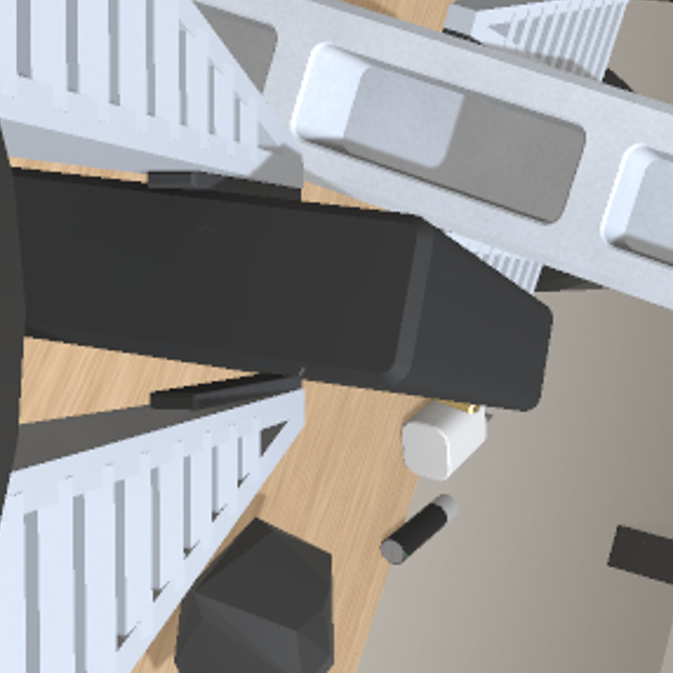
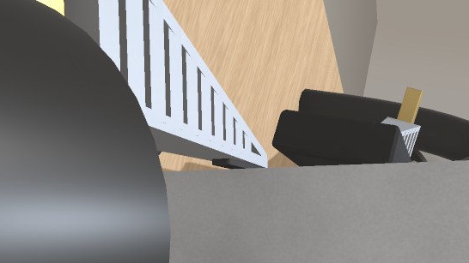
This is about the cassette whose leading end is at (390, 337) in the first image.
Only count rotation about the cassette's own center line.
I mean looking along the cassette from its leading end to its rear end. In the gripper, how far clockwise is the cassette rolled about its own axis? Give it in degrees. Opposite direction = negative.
-7
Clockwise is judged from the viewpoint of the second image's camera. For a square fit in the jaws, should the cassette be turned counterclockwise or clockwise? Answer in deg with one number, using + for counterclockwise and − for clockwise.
-7
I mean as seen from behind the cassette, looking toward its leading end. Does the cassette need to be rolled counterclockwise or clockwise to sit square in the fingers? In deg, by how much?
7 degrees counterclockwise
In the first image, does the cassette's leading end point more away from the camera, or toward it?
Away
